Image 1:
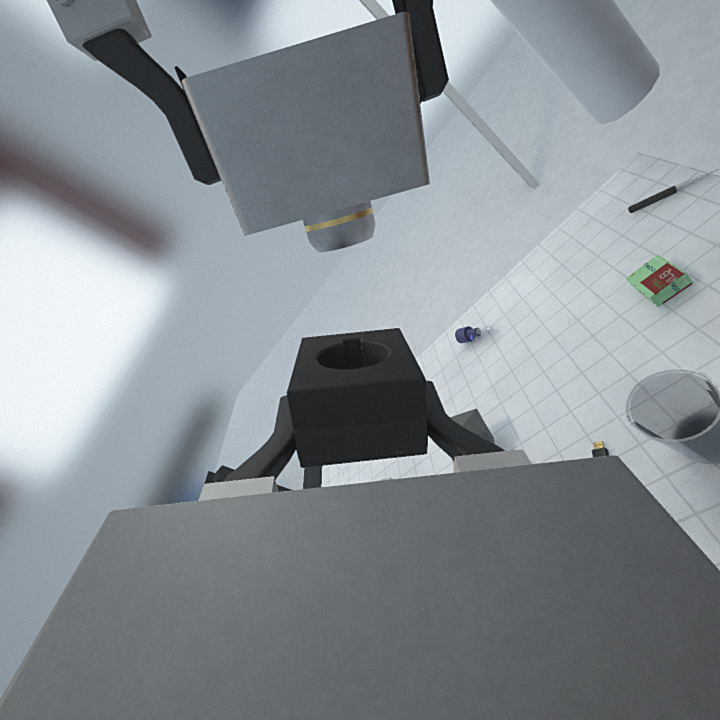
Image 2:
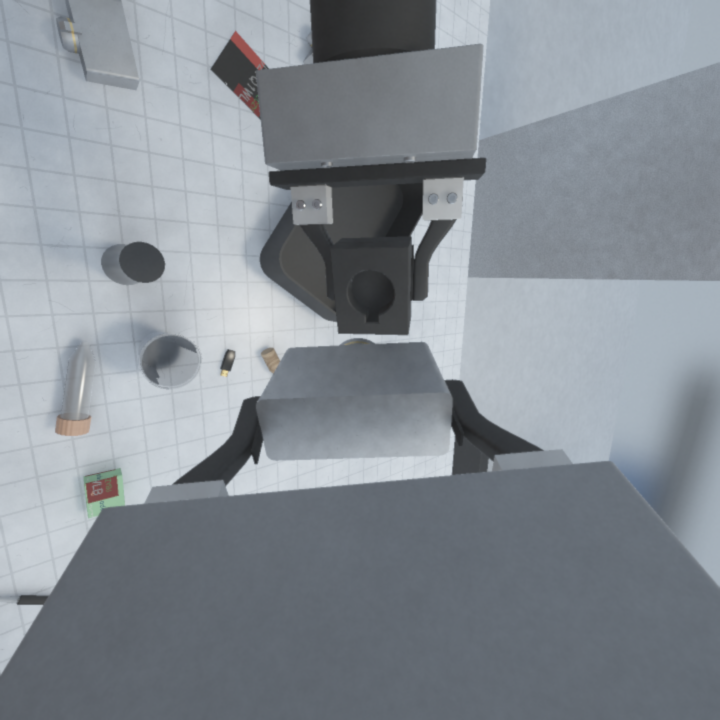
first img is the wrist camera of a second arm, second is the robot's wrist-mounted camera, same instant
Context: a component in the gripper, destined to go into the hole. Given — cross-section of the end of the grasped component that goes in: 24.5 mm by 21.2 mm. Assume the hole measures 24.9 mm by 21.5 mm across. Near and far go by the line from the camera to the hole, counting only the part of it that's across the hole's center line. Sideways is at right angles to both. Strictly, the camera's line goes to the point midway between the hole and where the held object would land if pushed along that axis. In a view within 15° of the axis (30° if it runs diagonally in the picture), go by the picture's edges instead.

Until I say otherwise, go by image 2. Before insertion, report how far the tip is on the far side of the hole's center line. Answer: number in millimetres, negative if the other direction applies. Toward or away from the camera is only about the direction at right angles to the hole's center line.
16
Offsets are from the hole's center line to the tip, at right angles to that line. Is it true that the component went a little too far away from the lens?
Yes
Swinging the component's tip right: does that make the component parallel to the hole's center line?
yes
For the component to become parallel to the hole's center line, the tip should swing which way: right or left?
right
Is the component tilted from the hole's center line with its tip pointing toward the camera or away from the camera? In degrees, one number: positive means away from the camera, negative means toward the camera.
6
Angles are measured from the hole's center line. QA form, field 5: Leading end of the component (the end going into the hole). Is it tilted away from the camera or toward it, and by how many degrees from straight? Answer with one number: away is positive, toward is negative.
6°
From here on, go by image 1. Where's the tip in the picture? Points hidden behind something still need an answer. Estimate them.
[345, 243]
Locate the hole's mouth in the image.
[353, 353]
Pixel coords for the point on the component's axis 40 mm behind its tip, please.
[305, 92]
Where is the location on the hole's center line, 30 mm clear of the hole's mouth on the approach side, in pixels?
[342, 249]
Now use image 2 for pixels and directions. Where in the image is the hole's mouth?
[370, 293]
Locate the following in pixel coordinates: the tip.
[358, 358]
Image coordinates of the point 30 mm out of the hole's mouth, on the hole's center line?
[358, 318]
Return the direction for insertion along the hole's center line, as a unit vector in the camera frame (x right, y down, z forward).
[0.18, -0.48, 0.86]
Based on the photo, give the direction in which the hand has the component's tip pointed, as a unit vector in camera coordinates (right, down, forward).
[0.02, -0.45, 0.89]
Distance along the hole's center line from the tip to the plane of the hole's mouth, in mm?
30 mm
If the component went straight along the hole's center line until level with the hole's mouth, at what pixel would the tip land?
[369, 328]
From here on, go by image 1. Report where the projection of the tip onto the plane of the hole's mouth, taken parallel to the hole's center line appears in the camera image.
[354, 334]
